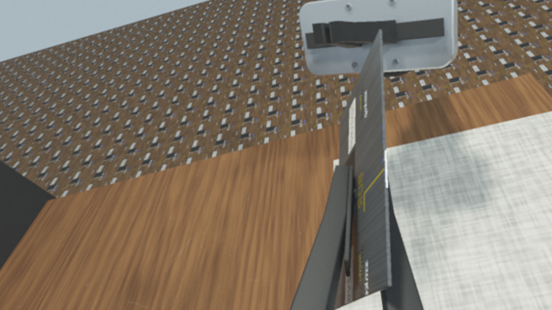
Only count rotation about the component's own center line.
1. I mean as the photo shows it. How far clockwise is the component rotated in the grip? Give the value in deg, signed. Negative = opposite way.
+19
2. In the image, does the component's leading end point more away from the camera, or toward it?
away
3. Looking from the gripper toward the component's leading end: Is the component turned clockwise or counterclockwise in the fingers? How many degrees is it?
clockwise, 19°
